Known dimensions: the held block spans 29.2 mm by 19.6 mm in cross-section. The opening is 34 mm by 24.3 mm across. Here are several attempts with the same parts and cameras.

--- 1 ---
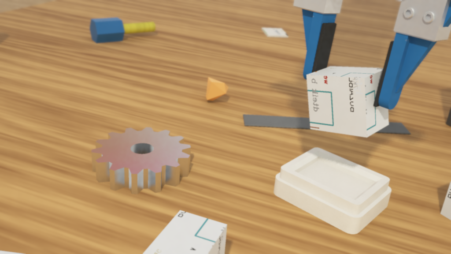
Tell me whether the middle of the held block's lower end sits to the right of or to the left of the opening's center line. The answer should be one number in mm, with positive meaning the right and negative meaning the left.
2.1

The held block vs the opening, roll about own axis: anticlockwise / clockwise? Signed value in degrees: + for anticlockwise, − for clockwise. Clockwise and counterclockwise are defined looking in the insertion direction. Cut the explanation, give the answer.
-3

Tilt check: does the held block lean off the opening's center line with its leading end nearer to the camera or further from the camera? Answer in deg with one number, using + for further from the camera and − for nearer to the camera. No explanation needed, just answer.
-6

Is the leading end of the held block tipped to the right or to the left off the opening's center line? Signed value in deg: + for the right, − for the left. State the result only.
13
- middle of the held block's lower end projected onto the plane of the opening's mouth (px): (337, 181)
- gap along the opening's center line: 29.7 mm

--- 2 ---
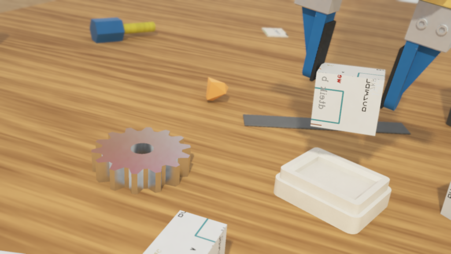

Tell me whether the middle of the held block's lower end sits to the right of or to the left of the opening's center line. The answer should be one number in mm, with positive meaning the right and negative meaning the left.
-0.3

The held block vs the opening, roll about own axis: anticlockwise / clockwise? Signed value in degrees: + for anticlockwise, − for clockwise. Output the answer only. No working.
23

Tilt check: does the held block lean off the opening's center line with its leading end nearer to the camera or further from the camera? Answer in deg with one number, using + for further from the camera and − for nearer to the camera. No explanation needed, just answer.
-3

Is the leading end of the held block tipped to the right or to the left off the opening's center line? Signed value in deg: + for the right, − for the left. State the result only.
3
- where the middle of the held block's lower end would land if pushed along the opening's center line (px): (334, 173)
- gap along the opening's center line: 27.9 mm

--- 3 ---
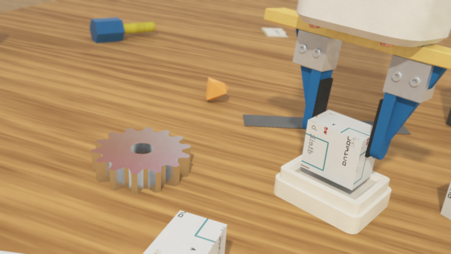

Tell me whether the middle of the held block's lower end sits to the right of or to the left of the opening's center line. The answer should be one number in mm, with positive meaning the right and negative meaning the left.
0.0

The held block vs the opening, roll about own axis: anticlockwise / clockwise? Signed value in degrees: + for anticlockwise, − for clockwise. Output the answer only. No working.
0

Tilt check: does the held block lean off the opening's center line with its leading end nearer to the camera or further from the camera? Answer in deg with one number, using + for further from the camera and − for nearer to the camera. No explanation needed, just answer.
0

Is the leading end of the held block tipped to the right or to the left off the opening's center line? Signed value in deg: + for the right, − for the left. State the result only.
0
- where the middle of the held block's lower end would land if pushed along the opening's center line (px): (335, 173)
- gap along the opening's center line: 1.3 mm

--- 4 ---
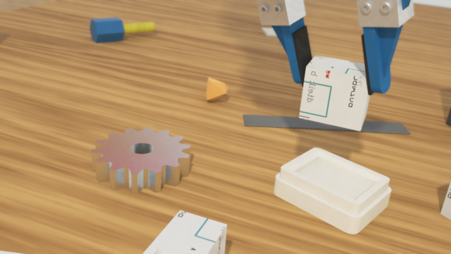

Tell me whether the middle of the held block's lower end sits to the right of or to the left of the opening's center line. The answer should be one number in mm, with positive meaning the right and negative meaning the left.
-6.2

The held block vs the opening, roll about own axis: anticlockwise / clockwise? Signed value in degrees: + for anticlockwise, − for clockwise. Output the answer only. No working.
20

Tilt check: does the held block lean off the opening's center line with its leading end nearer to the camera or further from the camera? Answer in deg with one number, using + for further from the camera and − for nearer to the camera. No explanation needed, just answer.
1

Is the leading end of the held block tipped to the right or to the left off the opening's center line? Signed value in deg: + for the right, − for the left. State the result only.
0
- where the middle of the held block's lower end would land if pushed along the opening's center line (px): (323, 166)
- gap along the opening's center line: 28.3 mm

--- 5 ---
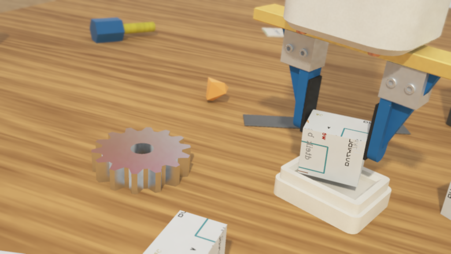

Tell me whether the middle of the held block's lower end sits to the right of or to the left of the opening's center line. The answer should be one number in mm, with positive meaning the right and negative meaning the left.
-2.4

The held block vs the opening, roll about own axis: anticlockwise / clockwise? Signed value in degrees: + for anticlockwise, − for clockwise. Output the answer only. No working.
20

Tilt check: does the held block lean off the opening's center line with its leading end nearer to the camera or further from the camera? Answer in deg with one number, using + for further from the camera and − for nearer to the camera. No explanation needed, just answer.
7

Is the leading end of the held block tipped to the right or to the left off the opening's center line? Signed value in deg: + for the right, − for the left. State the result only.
1
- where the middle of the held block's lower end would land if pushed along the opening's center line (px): (330, 171)
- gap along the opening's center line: 1.5 mm
